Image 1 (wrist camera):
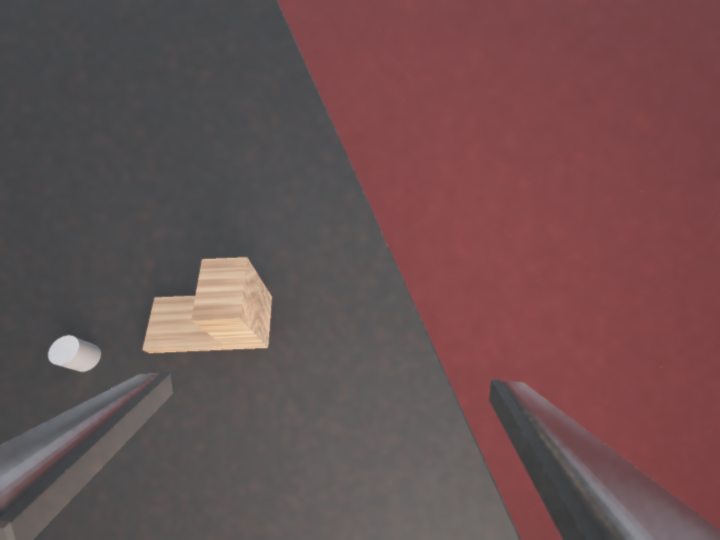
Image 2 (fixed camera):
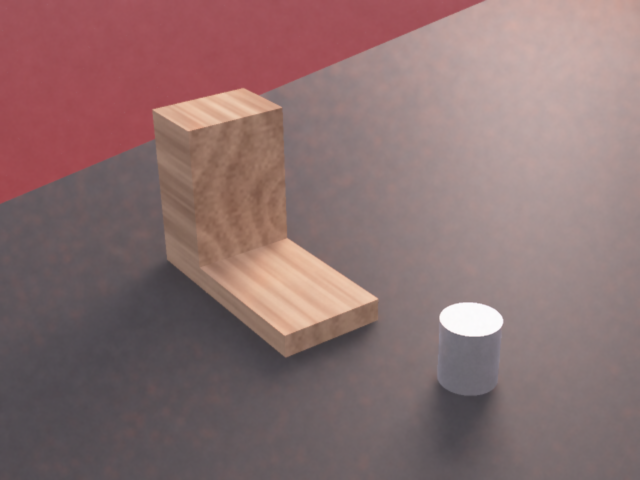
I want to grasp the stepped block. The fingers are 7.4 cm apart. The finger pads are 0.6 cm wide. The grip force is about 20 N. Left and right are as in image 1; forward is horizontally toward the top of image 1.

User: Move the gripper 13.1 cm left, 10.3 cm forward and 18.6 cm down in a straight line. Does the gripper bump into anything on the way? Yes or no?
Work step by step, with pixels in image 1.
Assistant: Path of the gripper's tip: (328, 385) to (197, 295)
Height above the table: 21.4 cm to 2.8 cm
After 21.5 cm, a finger hits the stepped block at (239, 316).
Answer: Yes
